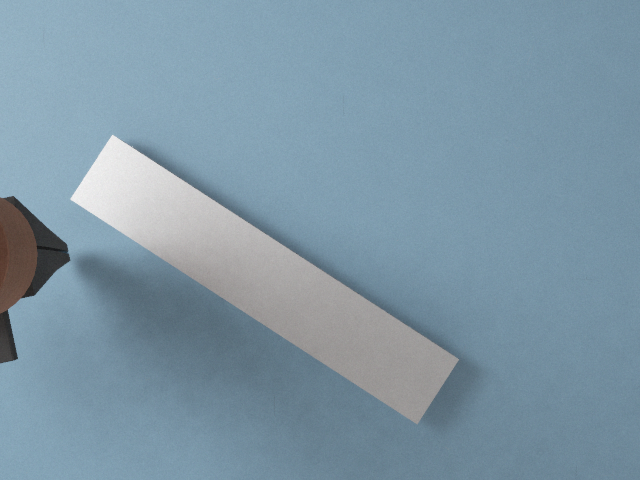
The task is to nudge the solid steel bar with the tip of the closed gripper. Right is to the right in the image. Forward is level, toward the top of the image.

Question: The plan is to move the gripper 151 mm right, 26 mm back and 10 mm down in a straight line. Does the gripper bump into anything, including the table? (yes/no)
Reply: yes
